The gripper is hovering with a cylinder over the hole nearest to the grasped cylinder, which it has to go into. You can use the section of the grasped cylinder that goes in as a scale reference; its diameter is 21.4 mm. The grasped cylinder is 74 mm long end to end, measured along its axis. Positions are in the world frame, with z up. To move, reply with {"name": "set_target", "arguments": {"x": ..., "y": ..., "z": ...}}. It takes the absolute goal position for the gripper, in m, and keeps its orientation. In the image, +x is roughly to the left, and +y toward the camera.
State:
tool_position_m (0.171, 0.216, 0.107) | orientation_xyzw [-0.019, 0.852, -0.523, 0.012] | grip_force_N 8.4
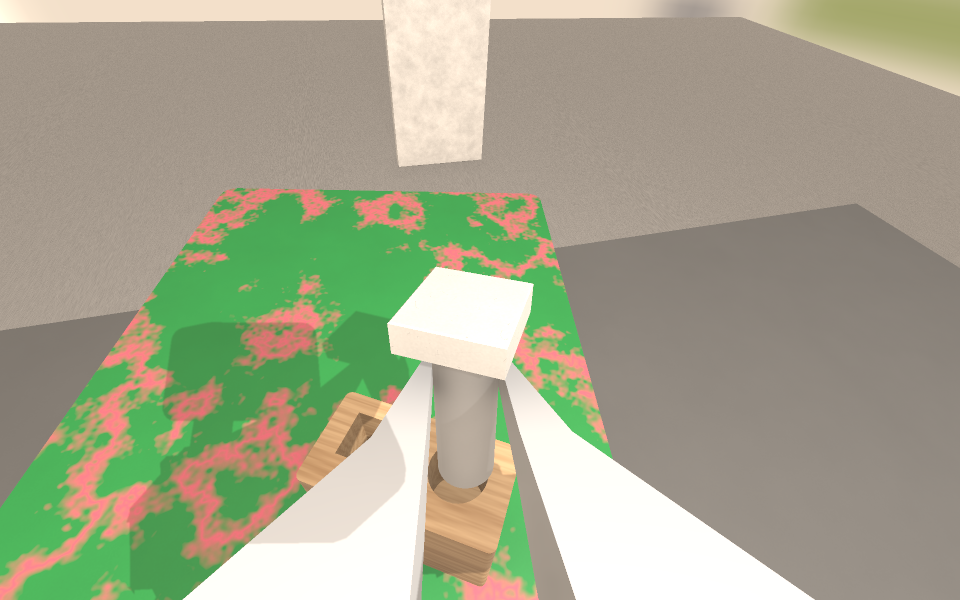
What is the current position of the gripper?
(0.171, 0.216, 0.107)

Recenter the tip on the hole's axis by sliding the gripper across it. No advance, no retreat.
{"name": "set_target", "arguments": {"x": 0.174, "y": 0.217, "z": 0.107}}
